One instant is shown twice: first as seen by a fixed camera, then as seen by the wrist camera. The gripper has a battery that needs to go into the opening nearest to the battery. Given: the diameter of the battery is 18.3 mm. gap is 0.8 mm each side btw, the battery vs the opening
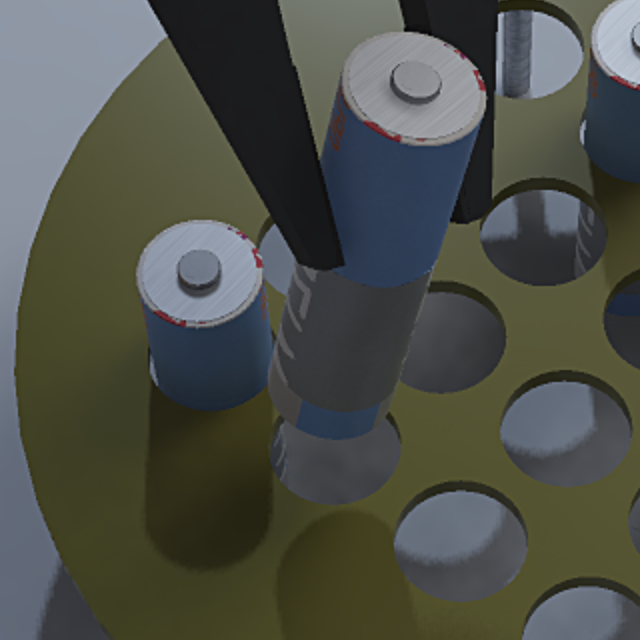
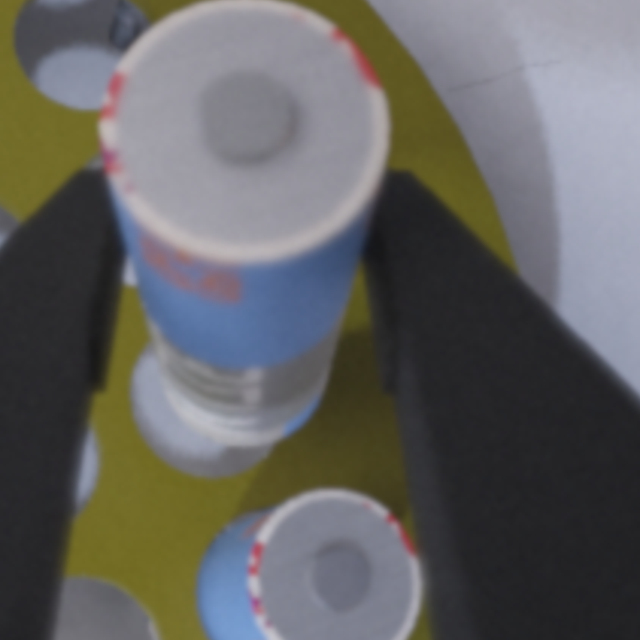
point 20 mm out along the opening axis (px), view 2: (249, 359)
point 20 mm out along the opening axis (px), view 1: (328, 378)
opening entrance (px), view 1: (334, 445)
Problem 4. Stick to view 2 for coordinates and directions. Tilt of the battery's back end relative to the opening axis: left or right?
left
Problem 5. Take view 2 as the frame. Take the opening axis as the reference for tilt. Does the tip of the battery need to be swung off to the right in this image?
No.
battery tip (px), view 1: (329, 388)
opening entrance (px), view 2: (211, 395)
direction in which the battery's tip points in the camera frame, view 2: [0.00, 0.34, 0.94]
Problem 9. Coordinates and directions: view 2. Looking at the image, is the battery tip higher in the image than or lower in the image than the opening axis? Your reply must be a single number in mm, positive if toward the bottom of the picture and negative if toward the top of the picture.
0.0
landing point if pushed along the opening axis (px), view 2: (211, 394)
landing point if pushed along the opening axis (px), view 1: (335, 445)
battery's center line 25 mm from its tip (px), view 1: (359, 282)
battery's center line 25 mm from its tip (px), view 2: (244, 300)
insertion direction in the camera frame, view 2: [-0.23, 0.32, 0.92]
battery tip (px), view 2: (243, 363)
